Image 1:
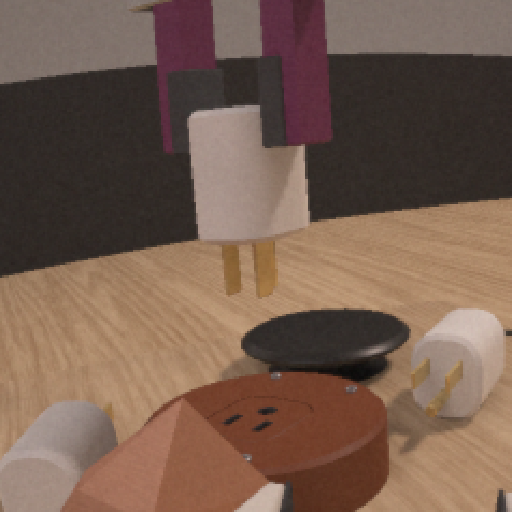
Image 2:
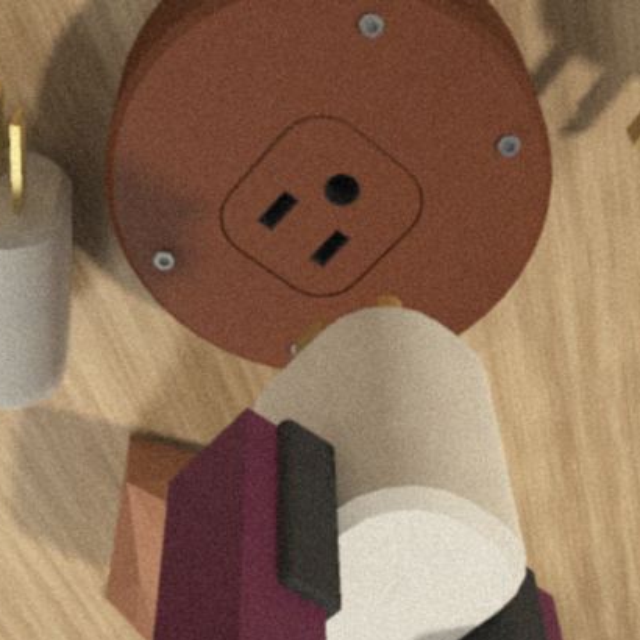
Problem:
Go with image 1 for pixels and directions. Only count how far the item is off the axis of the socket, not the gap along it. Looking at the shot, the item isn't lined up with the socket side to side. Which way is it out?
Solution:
Right
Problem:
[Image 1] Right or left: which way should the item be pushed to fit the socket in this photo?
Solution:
It should be pushed to the left.
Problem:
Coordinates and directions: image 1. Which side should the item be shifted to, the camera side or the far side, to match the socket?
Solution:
The camera side, 3 mm.
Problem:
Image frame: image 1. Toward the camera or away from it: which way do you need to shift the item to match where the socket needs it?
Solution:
Toward
